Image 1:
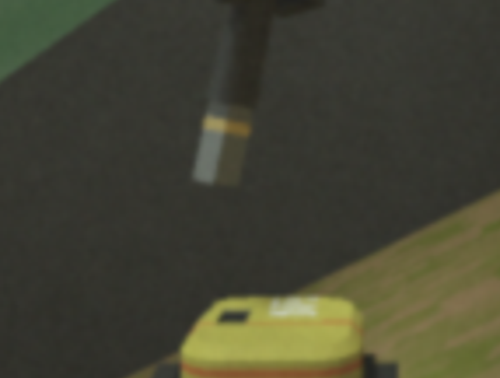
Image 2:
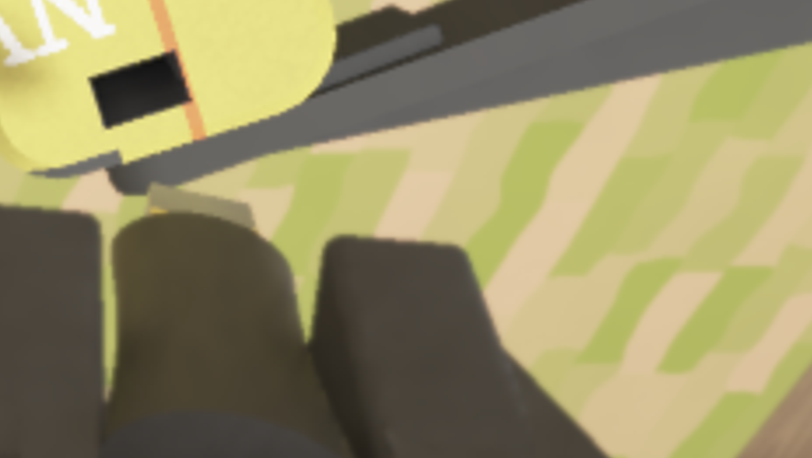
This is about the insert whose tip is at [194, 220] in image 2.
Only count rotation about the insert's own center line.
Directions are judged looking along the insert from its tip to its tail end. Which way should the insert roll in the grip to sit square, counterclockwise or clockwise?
Clockwise
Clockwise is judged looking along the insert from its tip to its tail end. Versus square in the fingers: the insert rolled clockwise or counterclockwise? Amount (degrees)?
Counterclockwise, 6°
